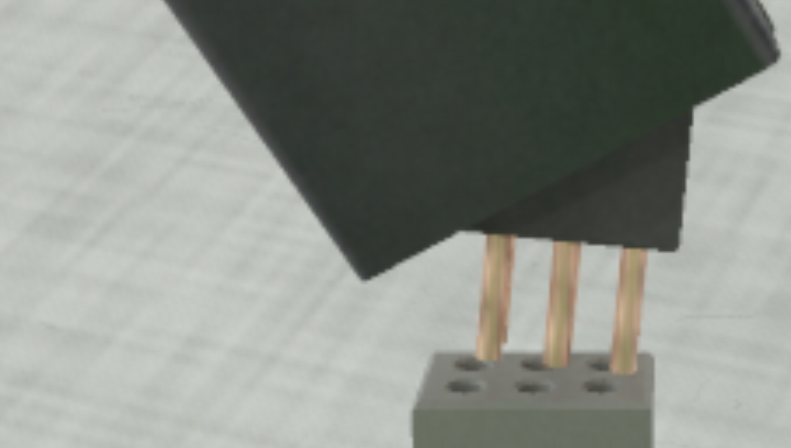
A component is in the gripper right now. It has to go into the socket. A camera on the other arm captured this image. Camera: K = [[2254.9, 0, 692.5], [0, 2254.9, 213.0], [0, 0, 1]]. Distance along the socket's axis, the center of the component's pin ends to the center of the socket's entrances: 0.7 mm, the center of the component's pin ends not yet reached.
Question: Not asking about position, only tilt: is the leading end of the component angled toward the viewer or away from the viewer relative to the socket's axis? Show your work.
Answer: If it were straight, the component would be seen about 71° from end-on
It's seen about 76° from end-on
Its tail end leans 76 - 71 = 5° away from the viewer, so its leading end points toward the viewer
So: Toward
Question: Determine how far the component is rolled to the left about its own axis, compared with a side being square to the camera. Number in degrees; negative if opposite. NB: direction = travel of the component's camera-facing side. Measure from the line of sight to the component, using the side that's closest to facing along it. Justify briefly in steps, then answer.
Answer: Across its leading end, its midline runs from (482, 348) to (632, 363)
Square to the camera, that would run from (482, 348) to (632, 362)
So it's rolled about 2° to the left
So: 2
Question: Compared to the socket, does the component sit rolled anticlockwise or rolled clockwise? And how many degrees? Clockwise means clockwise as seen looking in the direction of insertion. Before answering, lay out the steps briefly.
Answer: Across its leading end, its midline runs from (482, 348) to (632, 363)
Matched to the socket, that would run from (482, 348) to (632, 363)
So it's rolled about 0°
So: 0 degrees
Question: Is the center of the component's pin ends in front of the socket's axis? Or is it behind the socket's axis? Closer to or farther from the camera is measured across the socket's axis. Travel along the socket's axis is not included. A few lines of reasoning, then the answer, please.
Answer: Leading end at (557, 355), socket at (536, 374)
Gap along the axis ≈ 0.7 mm
Pushed straight in, it lands at (557, 368)
Its miss has a component of 5.5 px away from the viewer
Scale that way ≈ 6.2 px/mm
Offset = 5.5 / 6.2 = 0.9 mm
So: Behind
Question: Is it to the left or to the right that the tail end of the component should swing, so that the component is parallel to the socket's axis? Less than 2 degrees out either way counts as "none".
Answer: Left
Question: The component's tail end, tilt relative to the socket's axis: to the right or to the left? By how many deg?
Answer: Right, 6 degrees
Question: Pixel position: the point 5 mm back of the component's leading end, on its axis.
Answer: (566, 263)
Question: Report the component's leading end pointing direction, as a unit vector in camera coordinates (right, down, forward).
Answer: [-0.10, 0.98, 0.18]
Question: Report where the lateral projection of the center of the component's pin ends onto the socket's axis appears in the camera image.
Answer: (536, 361)
